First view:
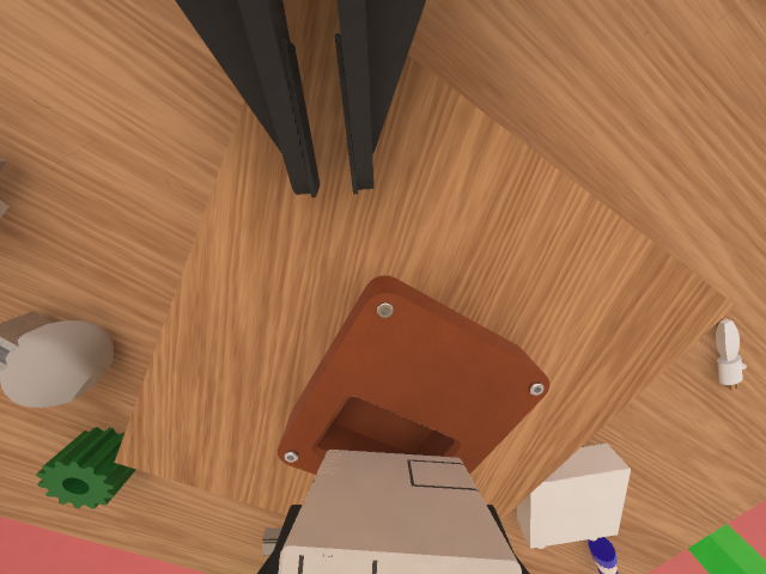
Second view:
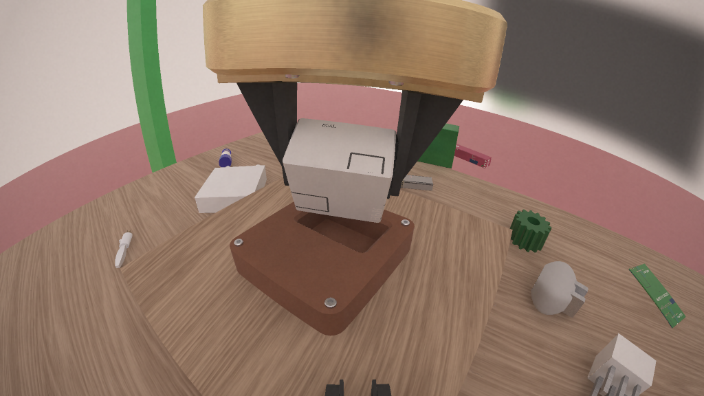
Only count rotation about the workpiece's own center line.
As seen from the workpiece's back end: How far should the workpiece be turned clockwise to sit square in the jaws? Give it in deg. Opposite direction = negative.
-3

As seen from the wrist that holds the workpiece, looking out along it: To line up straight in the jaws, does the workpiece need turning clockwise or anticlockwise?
Anticlockwise

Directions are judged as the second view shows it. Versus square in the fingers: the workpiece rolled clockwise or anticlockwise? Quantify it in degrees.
Clockwise, 3°

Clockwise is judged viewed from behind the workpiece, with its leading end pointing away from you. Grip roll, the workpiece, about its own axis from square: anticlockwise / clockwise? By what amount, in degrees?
Clockwise, 3°
